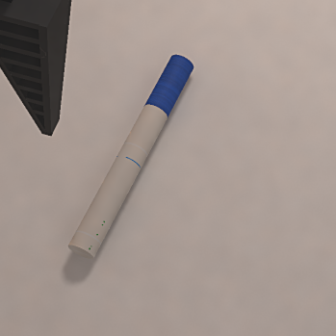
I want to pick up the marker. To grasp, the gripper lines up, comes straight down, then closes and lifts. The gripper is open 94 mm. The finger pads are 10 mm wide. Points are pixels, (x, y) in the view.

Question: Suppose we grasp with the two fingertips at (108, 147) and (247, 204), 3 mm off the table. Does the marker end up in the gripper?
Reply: Yes
